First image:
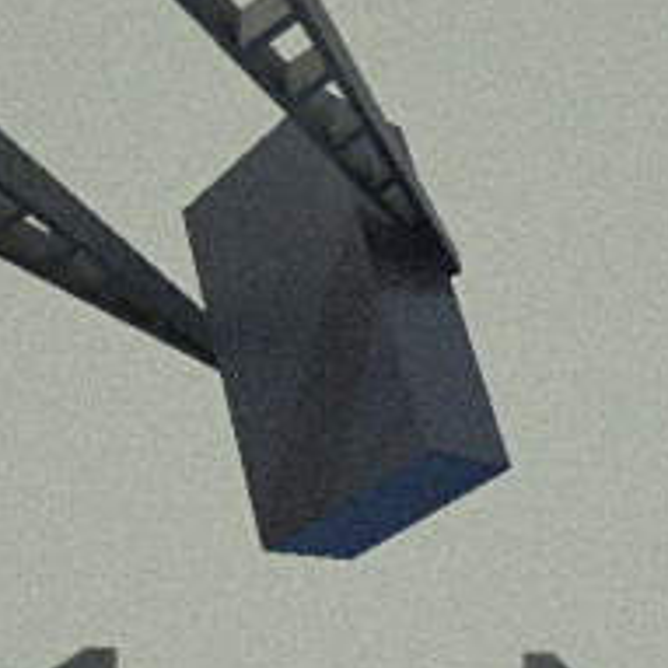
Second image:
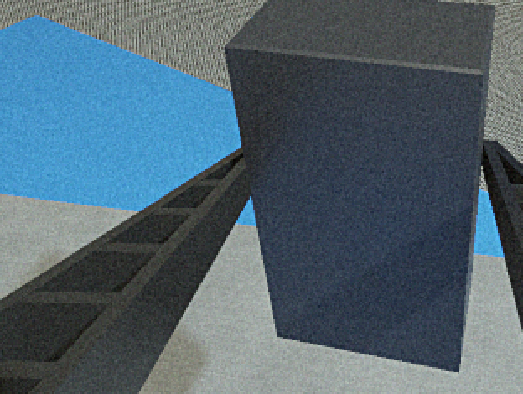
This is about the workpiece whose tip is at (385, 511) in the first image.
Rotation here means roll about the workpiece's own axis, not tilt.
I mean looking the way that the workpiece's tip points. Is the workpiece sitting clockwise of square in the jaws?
Yes
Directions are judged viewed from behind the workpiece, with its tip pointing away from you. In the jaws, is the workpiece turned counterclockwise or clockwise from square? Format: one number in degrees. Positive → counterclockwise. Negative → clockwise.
-11
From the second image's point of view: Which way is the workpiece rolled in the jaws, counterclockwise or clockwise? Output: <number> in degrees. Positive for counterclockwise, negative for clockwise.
-11
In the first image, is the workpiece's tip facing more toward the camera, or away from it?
Toward
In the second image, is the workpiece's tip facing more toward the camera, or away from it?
Away
